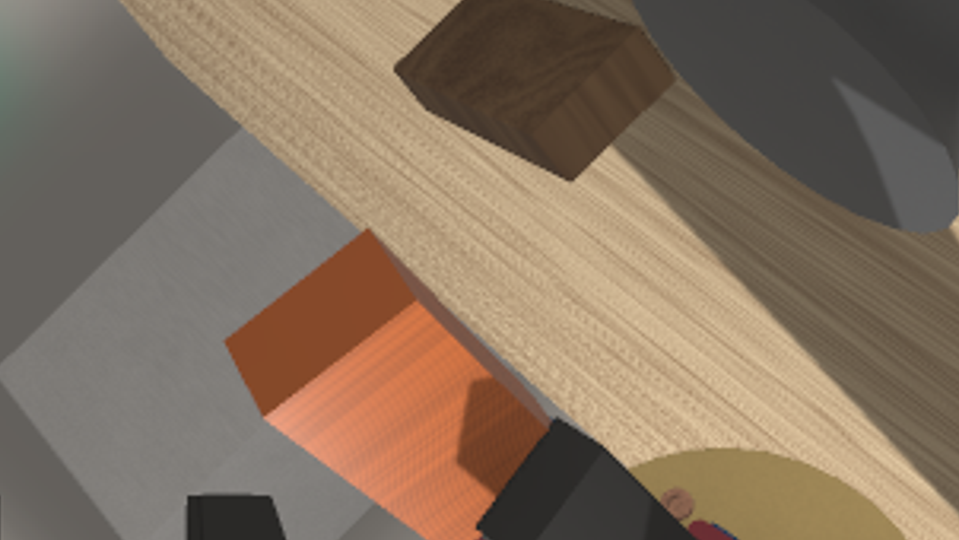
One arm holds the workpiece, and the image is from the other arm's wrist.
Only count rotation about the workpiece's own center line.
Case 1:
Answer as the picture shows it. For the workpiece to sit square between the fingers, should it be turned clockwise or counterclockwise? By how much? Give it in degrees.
19° counterclockwise
